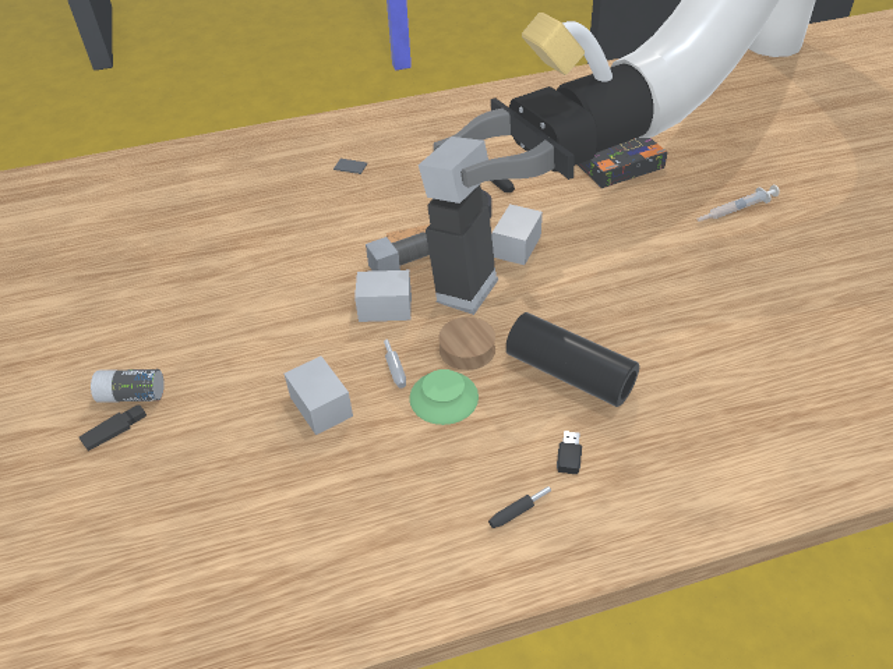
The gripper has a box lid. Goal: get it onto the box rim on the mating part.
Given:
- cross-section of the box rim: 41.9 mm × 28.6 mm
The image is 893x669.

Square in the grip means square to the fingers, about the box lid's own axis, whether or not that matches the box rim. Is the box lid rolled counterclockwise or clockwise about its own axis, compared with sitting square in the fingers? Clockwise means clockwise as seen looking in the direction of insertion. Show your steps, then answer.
Across its leading end, its midline runs from [443, 182] to [475, 188]
Square in the fingers, that would run from [450, 178] to [468, 193]
So it's rolled about 28° counterclockwise
Answer: counterclockwise

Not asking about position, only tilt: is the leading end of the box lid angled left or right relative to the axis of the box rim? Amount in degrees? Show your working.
Leading end at [459, 185]
30 mm back along its center line: [451, 153]
If it were straight, that would be at [455, 153]
The difference has a component of 3.7 px left
At about 1.26 px/mm, that's 3.7 / 1.26 = 2.9 mm
Its rear end leans asin(2.9 / 30) = 6° that way, so its leading end points right
Answer: 6° right

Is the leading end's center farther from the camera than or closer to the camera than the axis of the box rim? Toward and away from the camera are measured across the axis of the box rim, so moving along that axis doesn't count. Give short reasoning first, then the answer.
Leading end at [459, 185], box rim at [454, 194]
Gap along the axis ≈ 10.2 mm
Pushed straight on, it lands at [460, 196]
Its miss has a component of 2.6 px closer to the camera
Scale that way ≈ 0.67 px/mm
Offset = 2.6 / 0.67 = 3.9 mm
Answer: closer

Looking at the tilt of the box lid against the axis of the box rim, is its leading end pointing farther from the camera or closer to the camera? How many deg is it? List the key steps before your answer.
Leading end at [459, 185]
30 mm back along its center line: [451, 153]
If it were straight, that would be at [455, 153]
The difference has a component of 1.3 px farther from the camera
At about 0.65 px/mm, that's 1.3 / 0.65 = 2.0 mm
Its rear end leans asin(2.0 / 30) = 4° that way, so its leading end points closer to the camera
Answer: 4° closer

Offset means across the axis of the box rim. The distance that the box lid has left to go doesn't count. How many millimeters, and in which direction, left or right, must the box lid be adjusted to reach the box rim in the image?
5.2 mm, left

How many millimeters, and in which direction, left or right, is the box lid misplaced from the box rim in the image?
5.2 mm, right

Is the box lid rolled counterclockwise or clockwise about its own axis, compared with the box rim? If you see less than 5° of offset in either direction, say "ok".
clockwise

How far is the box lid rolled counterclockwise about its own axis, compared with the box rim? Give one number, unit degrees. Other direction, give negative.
-7

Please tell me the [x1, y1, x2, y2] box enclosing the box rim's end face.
[427, 178, 480, 211]

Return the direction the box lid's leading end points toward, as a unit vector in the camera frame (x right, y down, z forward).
[0.22, 0.75, 0.62]
